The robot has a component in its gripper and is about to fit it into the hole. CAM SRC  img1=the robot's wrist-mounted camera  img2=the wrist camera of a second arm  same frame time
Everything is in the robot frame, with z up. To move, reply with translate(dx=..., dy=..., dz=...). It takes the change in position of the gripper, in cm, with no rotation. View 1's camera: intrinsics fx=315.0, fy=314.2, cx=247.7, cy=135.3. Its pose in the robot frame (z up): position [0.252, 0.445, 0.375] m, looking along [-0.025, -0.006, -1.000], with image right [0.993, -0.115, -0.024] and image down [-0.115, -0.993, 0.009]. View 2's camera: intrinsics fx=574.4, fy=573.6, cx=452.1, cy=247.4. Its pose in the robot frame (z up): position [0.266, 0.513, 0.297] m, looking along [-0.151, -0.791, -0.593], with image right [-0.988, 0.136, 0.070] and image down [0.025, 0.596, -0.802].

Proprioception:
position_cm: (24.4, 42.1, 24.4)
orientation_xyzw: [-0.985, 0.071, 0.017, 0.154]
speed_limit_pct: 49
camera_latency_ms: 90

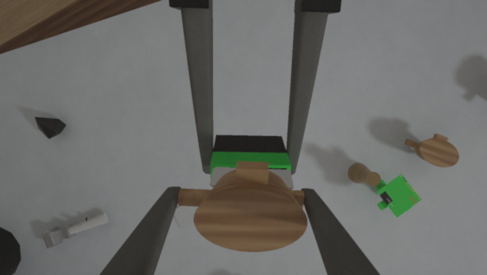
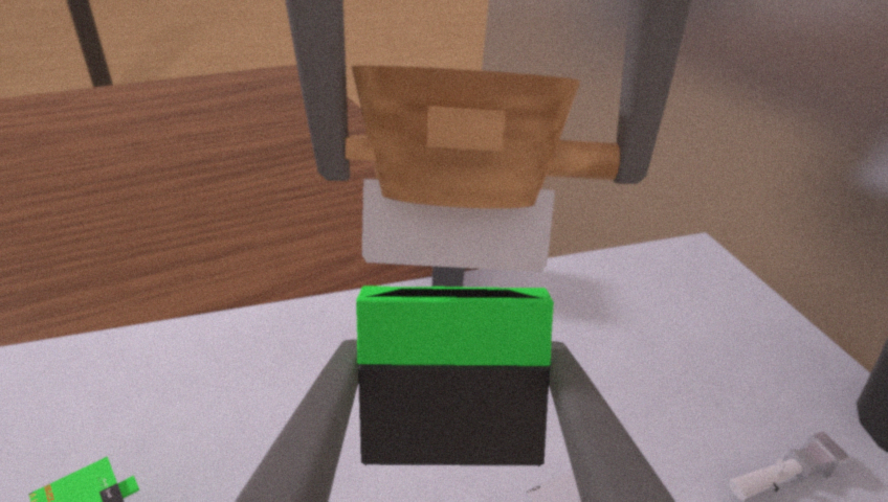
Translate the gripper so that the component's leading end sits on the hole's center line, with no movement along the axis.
translate(dx=-0.1, dy=-0.4, dz=-0.2)

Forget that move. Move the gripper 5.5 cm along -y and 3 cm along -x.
translate(dx=-3.0, dy=-5.5, dz=0.0)
